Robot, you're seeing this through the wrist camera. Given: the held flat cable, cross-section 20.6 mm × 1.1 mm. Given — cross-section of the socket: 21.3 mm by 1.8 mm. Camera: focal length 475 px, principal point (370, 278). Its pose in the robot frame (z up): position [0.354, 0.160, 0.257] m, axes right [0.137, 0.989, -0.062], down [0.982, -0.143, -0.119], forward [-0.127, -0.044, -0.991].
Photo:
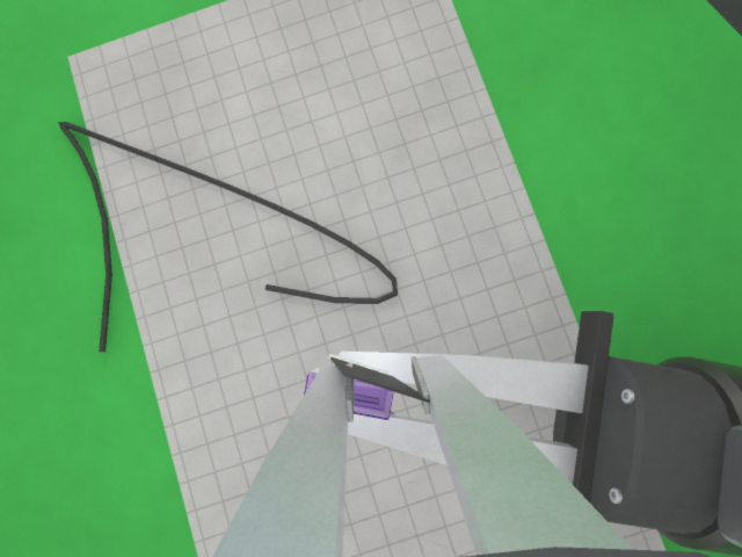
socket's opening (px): (348, 396)
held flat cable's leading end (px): (357, 364)
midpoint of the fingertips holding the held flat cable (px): (382, 368)
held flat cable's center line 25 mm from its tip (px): (369, 373)
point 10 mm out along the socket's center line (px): (346, 401)
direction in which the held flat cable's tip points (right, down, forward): [-0.15, 0.08, 0.99]

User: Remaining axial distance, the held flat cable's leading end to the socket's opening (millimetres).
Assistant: Can't tell exactly when looking along the axis: about 0 to 16 mm. A side view would help.
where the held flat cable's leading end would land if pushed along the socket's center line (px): (358, 362)
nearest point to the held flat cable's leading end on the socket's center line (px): (347, 400)

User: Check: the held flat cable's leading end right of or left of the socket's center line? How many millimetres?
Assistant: 3.5 mm right

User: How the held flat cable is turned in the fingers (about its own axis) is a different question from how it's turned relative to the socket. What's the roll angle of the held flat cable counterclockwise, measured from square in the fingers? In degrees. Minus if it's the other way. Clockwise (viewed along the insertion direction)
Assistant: -24

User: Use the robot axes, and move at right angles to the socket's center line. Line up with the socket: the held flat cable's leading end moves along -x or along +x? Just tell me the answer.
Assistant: +x

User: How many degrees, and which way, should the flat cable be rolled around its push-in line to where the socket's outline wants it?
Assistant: 8° counterclockwise.

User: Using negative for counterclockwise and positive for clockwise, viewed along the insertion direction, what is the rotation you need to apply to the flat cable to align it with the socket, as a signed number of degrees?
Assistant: -8°

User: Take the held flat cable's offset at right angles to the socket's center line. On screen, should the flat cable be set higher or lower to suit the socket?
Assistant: lower

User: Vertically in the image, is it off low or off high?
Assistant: High

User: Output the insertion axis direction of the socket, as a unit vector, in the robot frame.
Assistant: [-0.03, -0.06, -1.00]

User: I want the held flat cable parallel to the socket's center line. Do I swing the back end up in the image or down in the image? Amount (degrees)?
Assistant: 1° up

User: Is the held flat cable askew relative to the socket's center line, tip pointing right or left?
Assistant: left

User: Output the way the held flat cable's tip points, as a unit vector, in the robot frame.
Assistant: [-0.07, -0.21, -0.98]
